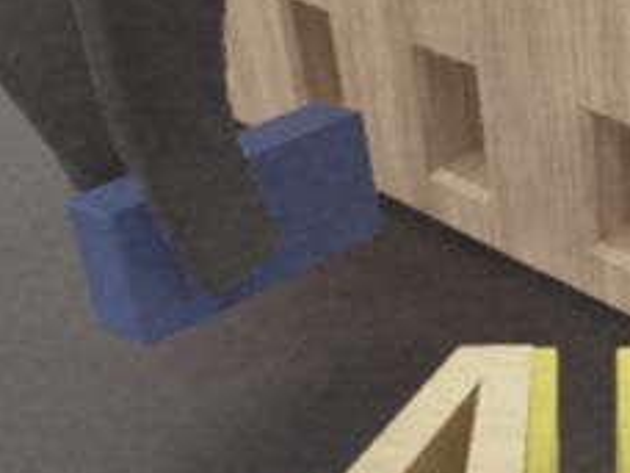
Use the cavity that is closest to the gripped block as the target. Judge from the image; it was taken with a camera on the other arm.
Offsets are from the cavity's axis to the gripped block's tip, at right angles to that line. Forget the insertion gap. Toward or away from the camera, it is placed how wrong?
Too far away from the camera

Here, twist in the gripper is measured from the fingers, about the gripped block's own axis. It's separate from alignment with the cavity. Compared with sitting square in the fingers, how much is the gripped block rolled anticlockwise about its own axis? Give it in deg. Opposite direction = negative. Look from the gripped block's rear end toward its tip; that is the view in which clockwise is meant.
7

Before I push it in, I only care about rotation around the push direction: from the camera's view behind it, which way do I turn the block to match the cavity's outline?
Clockwise

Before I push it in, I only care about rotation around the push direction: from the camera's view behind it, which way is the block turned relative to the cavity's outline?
Counterclockwise

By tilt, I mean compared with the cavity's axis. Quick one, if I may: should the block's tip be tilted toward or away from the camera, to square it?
Toward

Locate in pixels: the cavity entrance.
[450, 124]

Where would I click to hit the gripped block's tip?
[351, 165]

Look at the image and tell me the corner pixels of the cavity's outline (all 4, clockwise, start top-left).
[416, 52], [470, 73], [485, 196], [432, 171]

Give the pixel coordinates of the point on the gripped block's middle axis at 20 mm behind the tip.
[242, 213]

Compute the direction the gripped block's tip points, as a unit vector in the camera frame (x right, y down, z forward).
[0.63, -0.38, 0.68]

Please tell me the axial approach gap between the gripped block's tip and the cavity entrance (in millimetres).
17.8

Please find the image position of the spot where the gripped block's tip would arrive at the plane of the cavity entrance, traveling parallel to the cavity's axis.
[442, 122]

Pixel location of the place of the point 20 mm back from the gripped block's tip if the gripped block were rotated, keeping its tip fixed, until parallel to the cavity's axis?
[236, 218]

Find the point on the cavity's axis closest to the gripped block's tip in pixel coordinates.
[359, 167]
